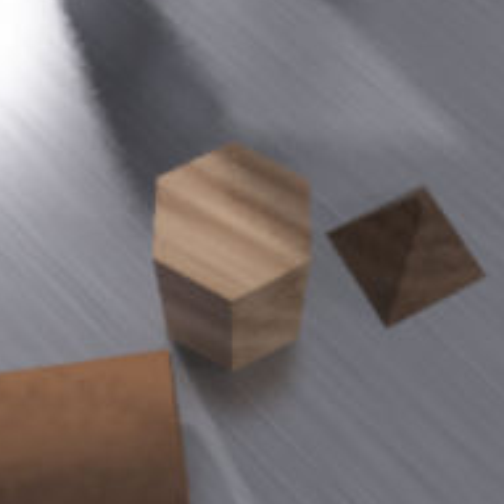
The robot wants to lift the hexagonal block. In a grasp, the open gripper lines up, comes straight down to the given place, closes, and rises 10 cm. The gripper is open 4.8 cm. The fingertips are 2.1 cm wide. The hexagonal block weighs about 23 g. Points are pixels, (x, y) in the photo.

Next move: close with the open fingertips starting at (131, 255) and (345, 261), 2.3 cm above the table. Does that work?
Yes.
